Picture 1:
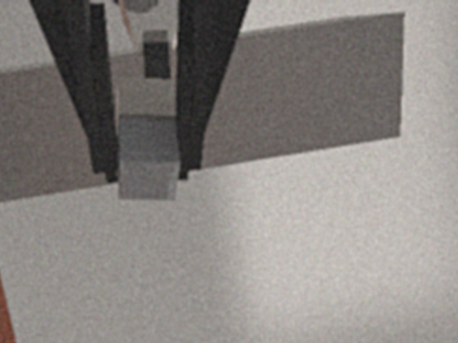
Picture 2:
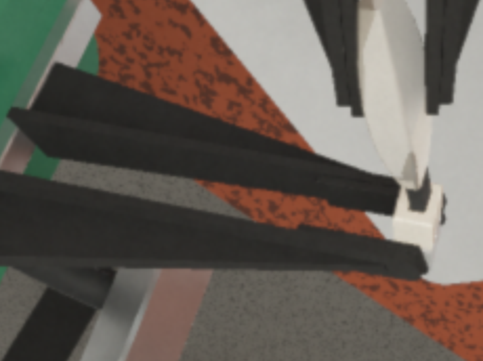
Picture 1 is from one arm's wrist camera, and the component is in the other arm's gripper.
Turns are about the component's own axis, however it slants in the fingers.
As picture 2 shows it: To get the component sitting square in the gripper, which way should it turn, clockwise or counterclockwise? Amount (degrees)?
Counterclockwise, 16.9 deg
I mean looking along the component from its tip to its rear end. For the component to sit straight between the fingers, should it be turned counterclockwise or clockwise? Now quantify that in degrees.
Clockwise, 16.9 deg
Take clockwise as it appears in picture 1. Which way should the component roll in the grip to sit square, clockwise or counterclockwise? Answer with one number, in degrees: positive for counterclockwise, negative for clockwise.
-16.9
